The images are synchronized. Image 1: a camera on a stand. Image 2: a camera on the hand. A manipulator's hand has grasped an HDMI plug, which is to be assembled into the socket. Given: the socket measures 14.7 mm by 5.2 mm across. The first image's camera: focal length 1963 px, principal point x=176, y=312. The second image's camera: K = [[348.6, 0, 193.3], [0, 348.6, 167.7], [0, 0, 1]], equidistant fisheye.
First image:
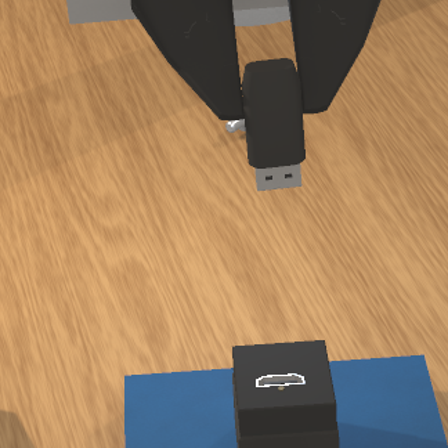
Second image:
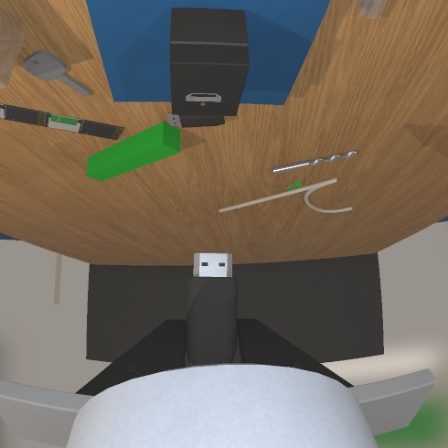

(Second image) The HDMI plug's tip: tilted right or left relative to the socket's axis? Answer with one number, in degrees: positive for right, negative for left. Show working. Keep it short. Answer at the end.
Tip at x=213, y=253
30 mm back along its center line: x=211, y=335
If it were straight, that would be at x=213, y=335
The difference has a component of 2.7 px left
At about 2.84 px/mm, that's 2.7 / 2.84 = 1.0 mm
Its rear end leans asin(1.0 / 30) = 2° that way, so its tip points right
=> 2

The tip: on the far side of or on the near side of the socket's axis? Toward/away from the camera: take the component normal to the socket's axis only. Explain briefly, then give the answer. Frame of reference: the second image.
The second image: tip at x=213, y=253, socket at x=203, y=97
The first image: tip at x=278, y=186, socket at x=280, y=380
Let g be the gap along the axis, d the offset away from the second image's camera, and s the offset to the right in the second image
s ≈ 2.8 mm
In the second image it looks 55.8 mm out along the axis: 0.83 g + 0.56 d - 0.01 s = 55.8
In the first image it looks 60.7 mm out along the axis: 0.84 g - 0.53 d + 0.07 s = 60.7
Solving: g = 69.7 mm, d = -3.7 mm
=> Near side

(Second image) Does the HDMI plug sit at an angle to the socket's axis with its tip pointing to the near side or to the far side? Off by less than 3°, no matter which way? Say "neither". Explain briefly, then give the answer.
If it were straight, the HDMI plug would be seen about 82° from end-on
It's seen about 81° from end-on
Its rear end leans 82 - 81 = 1° to the near side, so its tip points to the far side
=> neither

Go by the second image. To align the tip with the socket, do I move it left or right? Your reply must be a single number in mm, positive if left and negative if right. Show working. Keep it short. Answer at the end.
Tip at x=213, y=253, socket at x=203, y=97
Gap along the axis ≈ 69.7 mm
Pushed straight in, it lands at x=209, y=93
Its miss has a component of 6.3 px right
Scale that way ≈ 2.24 px/mm
Offset = 6.3 / 2.24 = 2.8 mm
=> 2.8

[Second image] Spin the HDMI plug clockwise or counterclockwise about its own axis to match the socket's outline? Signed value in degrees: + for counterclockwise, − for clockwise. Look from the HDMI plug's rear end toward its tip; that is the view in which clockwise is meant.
-2
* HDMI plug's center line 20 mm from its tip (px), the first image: x=274, y=128
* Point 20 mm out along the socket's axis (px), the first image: x=277, y=328
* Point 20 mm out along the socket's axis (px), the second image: x=204, y=136
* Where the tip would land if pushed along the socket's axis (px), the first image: x=286, y=373
